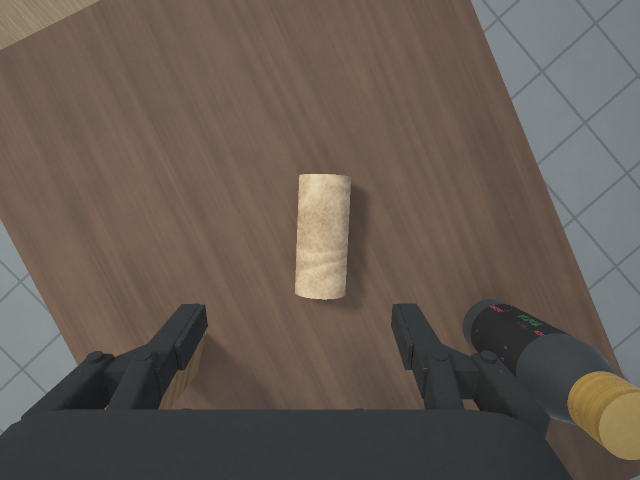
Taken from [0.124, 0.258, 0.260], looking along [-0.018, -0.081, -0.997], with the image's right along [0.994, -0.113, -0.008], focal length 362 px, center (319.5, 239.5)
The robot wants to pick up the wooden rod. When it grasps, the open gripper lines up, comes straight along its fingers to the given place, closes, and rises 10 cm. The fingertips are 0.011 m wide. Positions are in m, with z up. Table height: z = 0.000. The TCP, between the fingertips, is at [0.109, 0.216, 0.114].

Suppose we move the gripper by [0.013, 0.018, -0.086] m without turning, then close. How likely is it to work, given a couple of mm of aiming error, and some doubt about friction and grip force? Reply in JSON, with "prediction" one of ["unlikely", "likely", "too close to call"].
{"prediction": "too close to call"}
